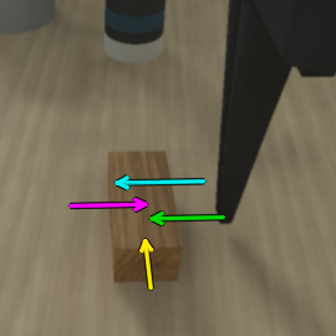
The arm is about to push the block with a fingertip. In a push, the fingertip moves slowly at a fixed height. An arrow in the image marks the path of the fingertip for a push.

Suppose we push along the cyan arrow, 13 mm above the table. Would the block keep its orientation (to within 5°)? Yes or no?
No
